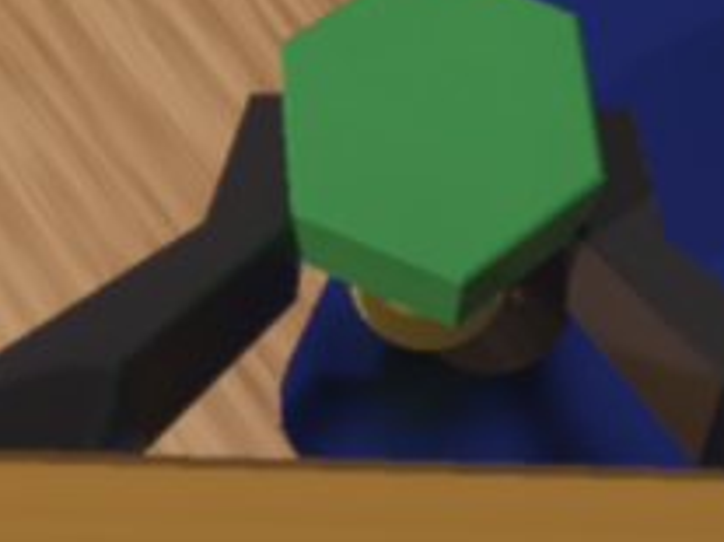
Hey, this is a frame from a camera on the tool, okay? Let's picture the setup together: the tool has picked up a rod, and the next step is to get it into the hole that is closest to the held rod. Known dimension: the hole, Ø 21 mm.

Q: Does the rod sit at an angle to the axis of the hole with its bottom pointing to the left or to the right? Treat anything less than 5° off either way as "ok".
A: ok

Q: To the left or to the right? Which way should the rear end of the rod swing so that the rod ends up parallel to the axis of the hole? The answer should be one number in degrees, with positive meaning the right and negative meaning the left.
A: -1
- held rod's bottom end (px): (429, 270)
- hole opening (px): (491, 288)
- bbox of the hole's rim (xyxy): [407, 206, 575, 373]
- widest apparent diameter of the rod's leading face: 158 px
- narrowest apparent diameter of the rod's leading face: 154 px
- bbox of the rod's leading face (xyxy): [349, 194, 507, 349]
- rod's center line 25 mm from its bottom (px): (433, 213)
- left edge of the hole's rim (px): (407, 286)
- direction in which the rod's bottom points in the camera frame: [-0.10, 0.40, 0.91]
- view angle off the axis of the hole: 13°
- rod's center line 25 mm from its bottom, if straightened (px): (430, 213)
